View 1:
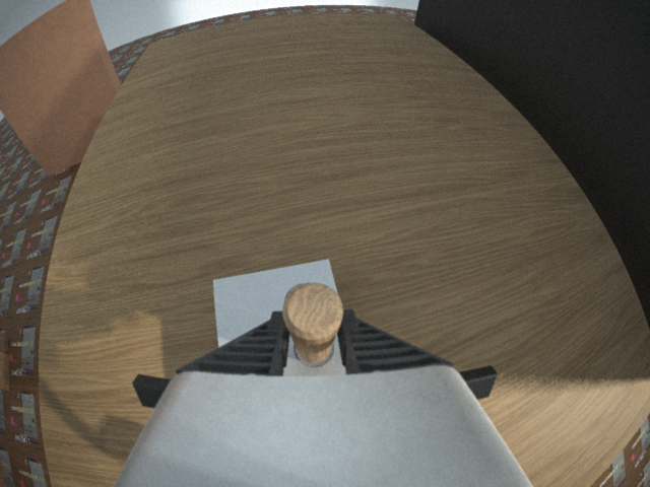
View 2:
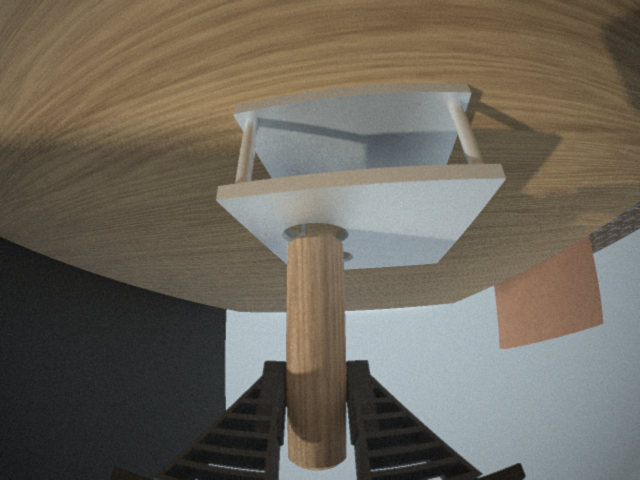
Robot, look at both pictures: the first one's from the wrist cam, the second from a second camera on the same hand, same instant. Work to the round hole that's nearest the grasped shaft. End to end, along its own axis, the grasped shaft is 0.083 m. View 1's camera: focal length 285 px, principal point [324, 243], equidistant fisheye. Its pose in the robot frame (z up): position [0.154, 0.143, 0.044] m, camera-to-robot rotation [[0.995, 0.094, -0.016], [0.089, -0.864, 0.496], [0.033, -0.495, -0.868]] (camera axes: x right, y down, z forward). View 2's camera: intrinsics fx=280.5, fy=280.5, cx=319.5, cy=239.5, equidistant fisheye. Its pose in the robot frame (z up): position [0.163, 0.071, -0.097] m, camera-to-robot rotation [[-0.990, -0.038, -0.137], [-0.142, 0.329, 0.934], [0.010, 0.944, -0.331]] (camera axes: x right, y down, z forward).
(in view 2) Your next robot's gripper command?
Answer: It's lined up and straight, so slide it straight in.
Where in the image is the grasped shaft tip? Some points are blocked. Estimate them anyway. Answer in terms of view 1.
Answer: [313, 346]
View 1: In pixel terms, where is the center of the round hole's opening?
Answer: [313, 347]
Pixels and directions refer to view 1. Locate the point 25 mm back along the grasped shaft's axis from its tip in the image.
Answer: [313, 339]
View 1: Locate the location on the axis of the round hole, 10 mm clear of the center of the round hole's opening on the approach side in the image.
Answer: [313, 345]
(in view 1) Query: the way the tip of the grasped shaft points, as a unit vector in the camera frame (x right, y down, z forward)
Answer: [-0.03, 0.49, 0.87]
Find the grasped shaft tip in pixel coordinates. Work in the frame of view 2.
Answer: [315, 241]
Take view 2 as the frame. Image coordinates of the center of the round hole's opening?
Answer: [315, 235]
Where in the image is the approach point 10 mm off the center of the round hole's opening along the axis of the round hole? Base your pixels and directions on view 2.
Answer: [315, 261]
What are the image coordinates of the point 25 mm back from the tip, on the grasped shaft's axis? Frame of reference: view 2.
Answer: [315, 307]
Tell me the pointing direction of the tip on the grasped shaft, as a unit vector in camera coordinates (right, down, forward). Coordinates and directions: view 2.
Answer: [-0.01, -0.94, 0.33]
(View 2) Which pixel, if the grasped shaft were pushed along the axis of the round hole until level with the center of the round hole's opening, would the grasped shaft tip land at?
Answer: [315, 236]
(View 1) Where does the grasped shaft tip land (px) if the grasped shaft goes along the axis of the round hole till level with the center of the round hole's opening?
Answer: [313, 347]
